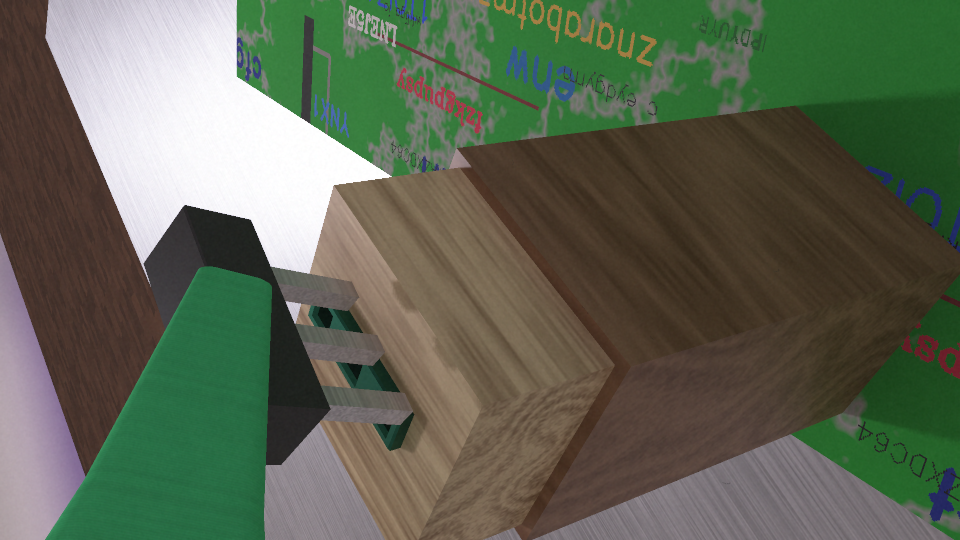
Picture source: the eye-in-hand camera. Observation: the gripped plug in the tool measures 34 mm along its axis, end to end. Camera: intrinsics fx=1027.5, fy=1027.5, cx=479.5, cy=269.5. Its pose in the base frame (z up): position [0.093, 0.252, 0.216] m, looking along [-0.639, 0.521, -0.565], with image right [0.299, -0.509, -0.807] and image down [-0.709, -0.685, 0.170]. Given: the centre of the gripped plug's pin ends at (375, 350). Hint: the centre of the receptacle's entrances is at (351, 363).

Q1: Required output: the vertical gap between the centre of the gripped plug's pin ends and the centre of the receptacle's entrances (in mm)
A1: 3.1
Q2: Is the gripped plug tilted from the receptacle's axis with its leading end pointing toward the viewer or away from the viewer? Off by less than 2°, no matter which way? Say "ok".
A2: away
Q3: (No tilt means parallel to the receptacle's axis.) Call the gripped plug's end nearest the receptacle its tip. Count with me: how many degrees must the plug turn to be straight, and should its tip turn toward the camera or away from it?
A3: 15 degrees, toward the camera.
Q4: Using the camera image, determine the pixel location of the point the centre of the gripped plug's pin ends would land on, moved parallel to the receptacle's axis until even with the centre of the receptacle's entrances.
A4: (391, 346)
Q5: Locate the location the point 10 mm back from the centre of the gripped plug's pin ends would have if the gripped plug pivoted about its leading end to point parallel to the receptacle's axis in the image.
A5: (320, 363)
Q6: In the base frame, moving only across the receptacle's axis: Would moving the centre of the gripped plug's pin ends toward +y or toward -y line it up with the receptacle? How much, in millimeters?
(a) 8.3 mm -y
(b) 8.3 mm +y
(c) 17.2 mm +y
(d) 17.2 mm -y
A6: b
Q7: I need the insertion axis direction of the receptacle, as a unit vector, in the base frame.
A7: [0.00, 0.00, -1.00]
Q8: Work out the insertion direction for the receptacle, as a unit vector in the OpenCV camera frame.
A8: [0.81, -0.17, 0.57]
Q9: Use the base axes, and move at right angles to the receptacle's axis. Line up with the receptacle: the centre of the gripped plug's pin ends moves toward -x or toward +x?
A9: -x
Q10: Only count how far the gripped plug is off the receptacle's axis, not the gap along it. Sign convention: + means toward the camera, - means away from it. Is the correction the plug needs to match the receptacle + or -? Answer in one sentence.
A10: The correction is -.
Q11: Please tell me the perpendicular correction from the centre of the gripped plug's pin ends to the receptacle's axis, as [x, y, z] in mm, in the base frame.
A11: [-13.7, 8.3, 0.0]
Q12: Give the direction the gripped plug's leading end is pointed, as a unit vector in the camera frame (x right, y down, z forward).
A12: [0.68, 0.15, 0.72]
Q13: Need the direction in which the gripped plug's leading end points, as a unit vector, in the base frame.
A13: [-0.37, -0.07, -0.93]
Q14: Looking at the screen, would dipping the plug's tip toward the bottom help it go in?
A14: No
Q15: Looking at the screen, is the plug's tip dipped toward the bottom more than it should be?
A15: Yes
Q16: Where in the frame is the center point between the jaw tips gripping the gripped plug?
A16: (223, 323)
